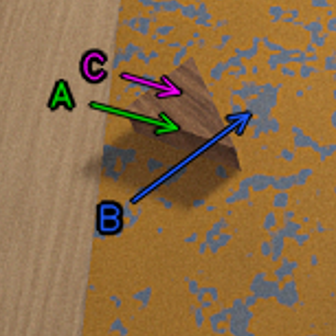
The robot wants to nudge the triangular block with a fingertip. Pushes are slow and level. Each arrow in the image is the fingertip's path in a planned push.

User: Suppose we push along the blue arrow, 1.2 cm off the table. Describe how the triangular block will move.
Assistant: It slides, and turns counterclockwise by about 50° (seen from above).
